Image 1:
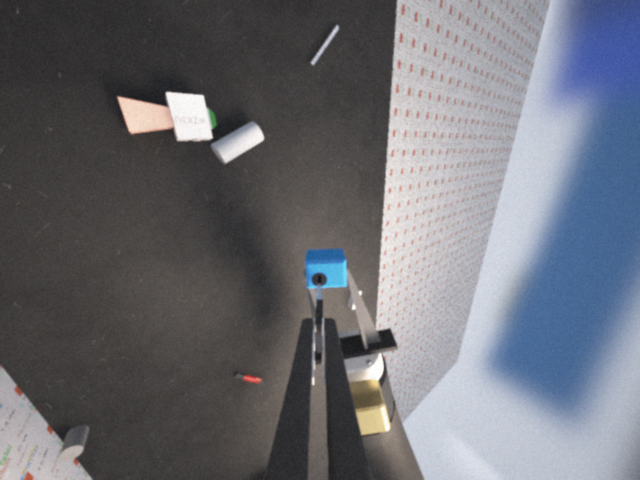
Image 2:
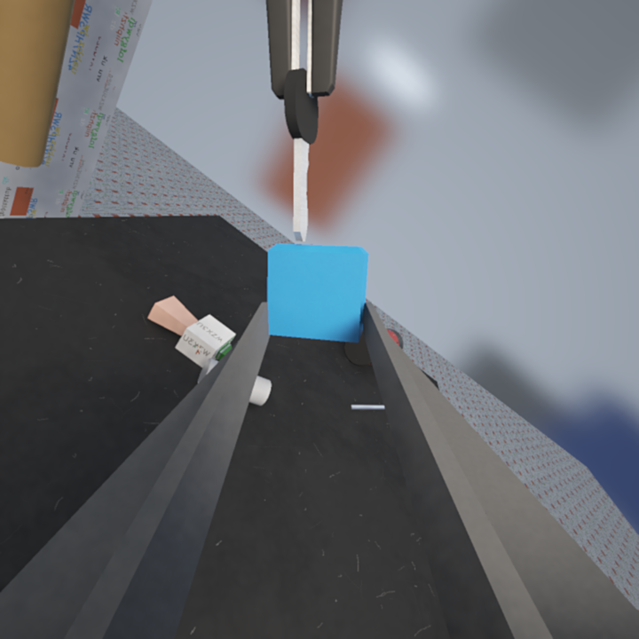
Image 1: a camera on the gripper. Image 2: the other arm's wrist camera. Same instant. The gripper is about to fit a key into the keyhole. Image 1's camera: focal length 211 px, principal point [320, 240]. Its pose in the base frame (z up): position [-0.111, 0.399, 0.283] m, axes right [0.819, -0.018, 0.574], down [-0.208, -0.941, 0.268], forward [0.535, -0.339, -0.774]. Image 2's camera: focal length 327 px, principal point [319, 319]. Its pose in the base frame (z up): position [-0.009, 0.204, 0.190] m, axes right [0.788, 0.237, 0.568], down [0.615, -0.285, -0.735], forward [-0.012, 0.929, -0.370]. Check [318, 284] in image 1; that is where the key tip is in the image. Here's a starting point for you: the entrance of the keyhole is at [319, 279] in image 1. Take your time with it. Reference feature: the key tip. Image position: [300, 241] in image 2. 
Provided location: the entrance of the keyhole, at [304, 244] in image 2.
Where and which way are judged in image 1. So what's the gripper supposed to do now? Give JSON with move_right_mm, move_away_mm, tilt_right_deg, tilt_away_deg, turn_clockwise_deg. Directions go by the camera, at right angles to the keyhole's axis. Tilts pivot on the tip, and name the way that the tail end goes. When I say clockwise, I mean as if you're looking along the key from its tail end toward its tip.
{"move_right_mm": 0.3, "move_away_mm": -3.5, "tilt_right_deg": 0, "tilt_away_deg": -2, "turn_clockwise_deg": -8}

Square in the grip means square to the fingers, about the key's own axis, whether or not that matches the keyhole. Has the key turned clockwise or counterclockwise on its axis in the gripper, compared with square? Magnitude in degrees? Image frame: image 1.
Hard to tell from this view: somewhere between 13 deg clockwise and 18 deg counterclockwise. I'd look again from closer, or from another side.
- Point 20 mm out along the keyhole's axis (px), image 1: [319, 292]
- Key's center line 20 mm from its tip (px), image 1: [318, 298]
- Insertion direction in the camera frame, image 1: [0.00, -0.25, 0.97]
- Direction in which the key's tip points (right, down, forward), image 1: [0.00, -0.29, 0.96]
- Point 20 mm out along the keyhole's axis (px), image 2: [306, 183]
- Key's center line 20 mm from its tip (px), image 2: [301, 176]
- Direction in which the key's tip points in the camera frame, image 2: [-0.03, 0.97, 0.24]
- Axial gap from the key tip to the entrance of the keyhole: 1.1 mm
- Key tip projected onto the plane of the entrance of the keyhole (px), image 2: [300, 244]
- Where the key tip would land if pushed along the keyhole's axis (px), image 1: [318, 283]

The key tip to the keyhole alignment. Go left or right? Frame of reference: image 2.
Right

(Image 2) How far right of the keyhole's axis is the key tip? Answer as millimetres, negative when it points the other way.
-1.4
